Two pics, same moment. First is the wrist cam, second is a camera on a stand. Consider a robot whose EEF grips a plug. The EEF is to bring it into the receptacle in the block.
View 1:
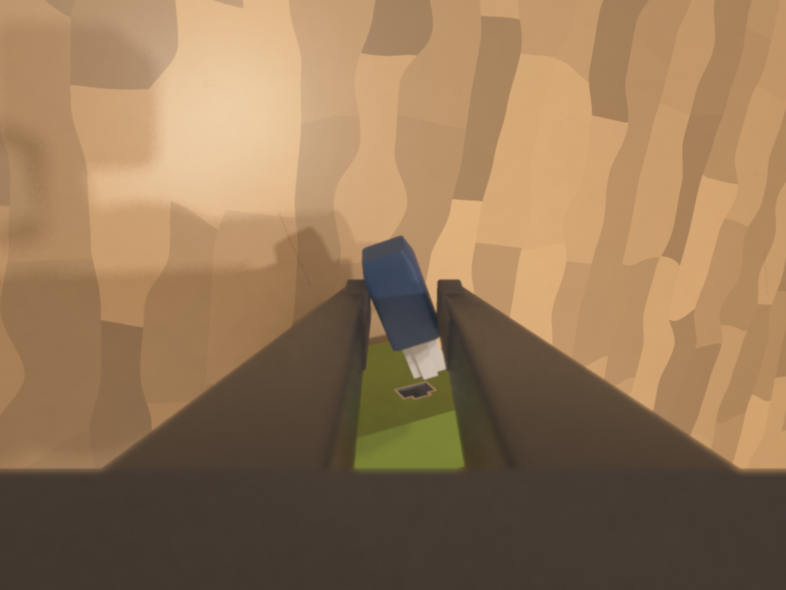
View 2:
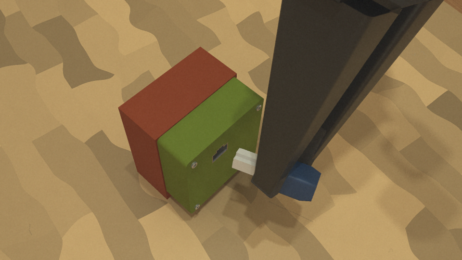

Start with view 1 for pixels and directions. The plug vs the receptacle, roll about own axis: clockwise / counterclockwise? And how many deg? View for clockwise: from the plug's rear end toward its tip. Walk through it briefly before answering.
Across its tip, its midline runs from [413, 373] to [445, 363]
Matched to the receptacle, that would run from [415, 376] to [443, 360]
So it's rolled about 24° clockwise
=> clockwise, 24°
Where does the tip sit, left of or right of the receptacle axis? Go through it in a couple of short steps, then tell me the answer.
Tip at [429, 368], receptacle at [415, 390]
Gap along the axis ≈ 13.3 mm
Pushed straight in, it lands at [431, 402]
Its miss has a component of 15.2 px right
Scale that way ≈ 2.75 px/mm
Offset = 15.2 / 2.75 = 5.5 mm
=> right
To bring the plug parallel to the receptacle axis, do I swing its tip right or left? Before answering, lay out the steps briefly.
Tip at [429, 368]
30 mm back along its center line: [401, 297]
If it were straight, that would be at [426, 285]
The difference has a component of 24.9 px left
At about 3.06 px/mm, that's 24.9 / 3.06 = 8.1 mm
Its rear end leans asin(8.1 / 30) = 16° that way, so its tip points right
=> left
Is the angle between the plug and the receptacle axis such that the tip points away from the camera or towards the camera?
away
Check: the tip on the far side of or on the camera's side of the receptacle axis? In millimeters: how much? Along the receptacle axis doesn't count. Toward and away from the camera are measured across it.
camera's side, 10.0 mm
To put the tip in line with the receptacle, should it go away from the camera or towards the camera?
away
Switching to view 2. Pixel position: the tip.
[236, 157]
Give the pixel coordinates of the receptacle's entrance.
[220, 152]
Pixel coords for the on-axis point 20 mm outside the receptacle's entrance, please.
[244, 173]
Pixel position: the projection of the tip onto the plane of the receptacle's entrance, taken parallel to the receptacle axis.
[219, 143]
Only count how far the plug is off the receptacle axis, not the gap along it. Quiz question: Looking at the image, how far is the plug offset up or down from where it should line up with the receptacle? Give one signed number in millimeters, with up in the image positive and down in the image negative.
+3.9 mm
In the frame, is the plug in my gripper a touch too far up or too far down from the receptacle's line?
up
